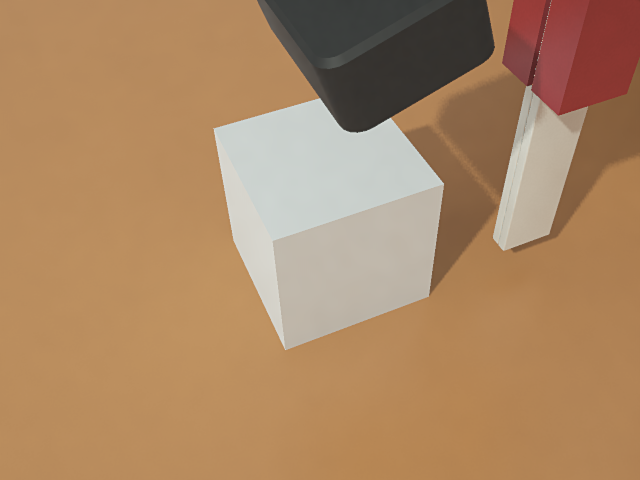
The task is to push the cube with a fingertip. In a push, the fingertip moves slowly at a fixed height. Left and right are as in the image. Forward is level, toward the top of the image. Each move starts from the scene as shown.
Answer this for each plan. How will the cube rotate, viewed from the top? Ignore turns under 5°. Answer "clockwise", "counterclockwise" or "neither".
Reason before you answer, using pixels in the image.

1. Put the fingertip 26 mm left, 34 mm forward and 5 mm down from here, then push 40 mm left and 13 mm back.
Center of mass: (325, 215)
Path: (442, 187) to (347, 210)
Looking along the push, its line passes 19 mm right of the center of mass.
Pushing on the right turns it counterclockwise.
Answer: counterclockwise

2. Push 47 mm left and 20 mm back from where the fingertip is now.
Center of mass: (325, 215)
Path: (520, 237) to (401, 280)
Looking along the push, its line passes 28 mm left of the center of mass.
Pushing on the left turns it clockwise.
Answer: clockwise

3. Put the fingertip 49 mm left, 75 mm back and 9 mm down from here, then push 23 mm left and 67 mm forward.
Center of mass: (325, 215)
Path: (406, 429) to (333, 272)
The line of the push goes through the center of mass.
That leaves almost no lever to turn it.
Answer: neither

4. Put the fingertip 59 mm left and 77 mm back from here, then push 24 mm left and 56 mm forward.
Center of mass: (325, 215)
Path: (378, 421) to (305, 284)
Looking along the push, its line passes 15 mm left of the center of mass.
Pushing on the left turns it clockwise.
Answer: clockwise

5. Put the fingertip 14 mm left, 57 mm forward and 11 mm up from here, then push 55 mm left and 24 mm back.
Center of mass: (325, 215)
Path: (468, 121) to (340, 161)
Looking along the push, its line passes 30 mm right of the center of mass.
Pushing on the right turns it counterclockwise.
Answer: counterclockwise
